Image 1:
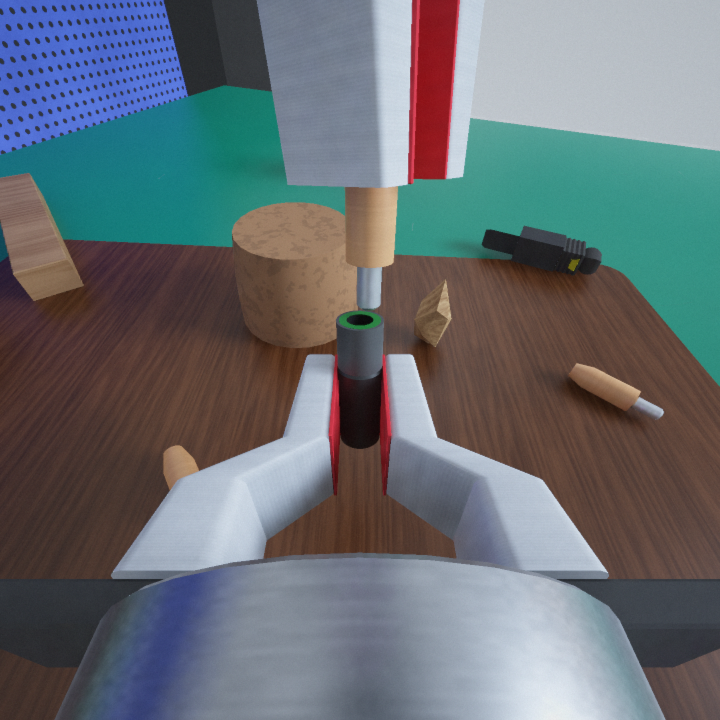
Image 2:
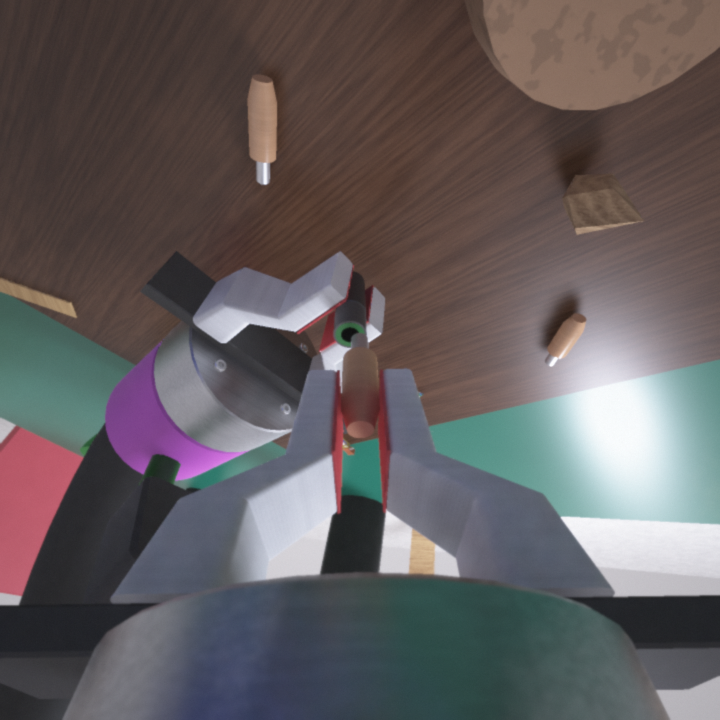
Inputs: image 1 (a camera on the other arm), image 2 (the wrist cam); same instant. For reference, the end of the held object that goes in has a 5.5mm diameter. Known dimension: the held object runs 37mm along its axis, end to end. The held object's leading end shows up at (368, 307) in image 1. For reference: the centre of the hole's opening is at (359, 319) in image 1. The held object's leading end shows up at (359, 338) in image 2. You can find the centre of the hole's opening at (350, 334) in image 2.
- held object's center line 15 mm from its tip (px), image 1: (370, 241)
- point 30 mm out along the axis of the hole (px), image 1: (359, 174)
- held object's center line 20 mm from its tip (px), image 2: (360, 380)
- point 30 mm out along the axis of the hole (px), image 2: (348, 400)
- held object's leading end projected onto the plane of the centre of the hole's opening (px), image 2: (359, 334)
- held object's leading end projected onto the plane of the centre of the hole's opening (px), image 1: (368, 315)
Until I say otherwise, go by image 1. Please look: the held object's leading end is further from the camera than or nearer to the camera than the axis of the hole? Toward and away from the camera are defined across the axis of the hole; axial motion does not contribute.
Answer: further
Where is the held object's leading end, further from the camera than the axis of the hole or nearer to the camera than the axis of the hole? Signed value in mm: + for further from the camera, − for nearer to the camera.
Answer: 2.5
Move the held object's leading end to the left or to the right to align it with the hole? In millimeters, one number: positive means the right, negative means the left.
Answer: -1.9
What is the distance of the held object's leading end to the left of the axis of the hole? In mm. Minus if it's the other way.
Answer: -1.9
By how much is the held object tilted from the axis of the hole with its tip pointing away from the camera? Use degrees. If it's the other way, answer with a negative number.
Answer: 0.8
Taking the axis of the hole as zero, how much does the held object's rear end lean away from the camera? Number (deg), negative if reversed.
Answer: -0.8
